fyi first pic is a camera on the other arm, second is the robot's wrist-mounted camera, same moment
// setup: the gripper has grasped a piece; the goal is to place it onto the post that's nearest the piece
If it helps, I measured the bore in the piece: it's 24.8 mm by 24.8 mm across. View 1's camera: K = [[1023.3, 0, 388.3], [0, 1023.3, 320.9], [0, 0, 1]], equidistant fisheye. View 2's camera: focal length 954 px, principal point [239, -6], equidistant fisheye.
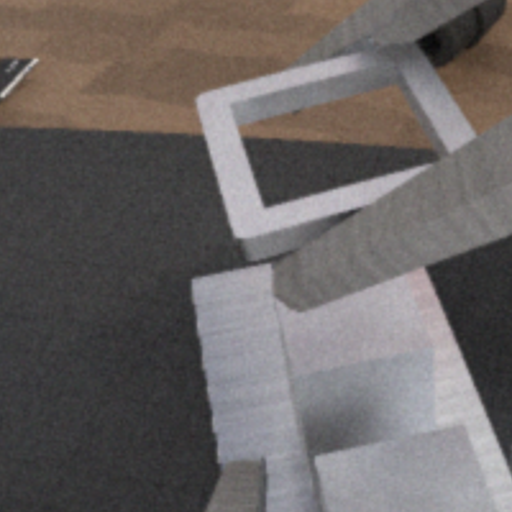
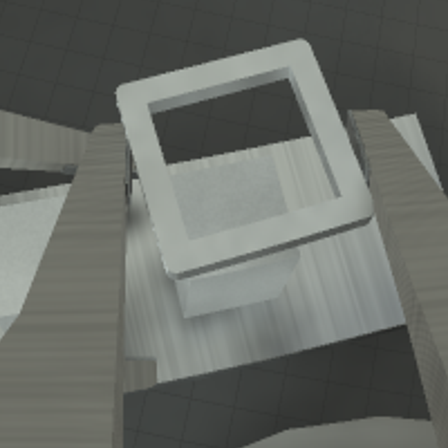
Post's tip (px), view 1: [349, 313]
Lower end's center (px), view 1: [338, 152]
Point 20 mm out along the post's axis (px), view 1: [338, 213]
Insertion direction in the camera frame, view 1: [0.05, 0.72, 0.69]
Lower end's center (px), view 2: [241, 160]
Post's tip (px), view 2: [232, 216]
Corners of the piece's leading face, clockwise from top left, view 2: [115, 98], [304, 49], [374, 223], [169, 283]
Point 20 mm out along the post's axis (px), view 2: [242, 180]
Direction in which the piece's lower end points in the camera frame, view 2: [-0.03, 0.56, 0.83]
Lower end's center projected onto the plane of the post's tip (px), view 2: [226, 220]
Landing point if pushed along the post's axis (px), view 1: [354, 319]

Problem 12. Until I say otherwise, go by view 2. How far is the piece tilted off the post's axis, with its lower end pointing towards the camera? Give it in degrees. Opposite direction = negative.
2

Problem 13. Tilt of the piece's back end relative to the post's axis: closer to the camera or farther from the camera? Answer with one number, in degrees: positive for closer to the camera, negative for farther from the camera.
-2

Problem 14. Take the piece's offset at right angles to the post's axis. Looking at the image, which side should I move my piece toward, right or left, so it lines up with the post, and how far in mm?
Right, 1 mm

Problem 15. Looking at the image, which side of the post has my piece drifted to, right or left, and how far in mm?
Left, 1 mm

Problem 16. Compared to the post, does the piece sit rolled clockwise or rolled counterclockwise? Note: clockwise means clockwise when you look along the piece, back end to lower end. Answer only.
Counterclockwise

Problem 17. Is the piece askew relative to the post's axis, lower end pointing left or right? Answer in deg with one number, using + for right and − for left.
4

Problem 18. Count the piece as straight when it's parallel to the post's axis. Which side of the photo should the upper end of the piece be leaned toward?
The right.

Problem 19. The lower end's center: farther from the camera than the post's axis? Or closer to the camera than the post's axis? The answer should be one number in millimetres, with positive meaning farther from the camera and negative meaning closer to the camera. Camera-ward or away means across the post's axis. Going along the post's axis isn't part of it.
-1

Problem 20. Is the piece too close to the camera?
Yes.

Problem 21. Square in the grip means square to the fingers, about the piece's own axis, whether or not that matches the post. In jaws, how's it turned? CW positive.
-13°

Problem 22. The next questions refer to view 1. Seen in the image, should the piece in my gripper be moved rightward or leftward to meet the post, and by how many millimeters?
Leftward, 1 mm

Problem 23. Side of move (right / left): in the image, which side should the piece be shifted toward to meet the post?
Left
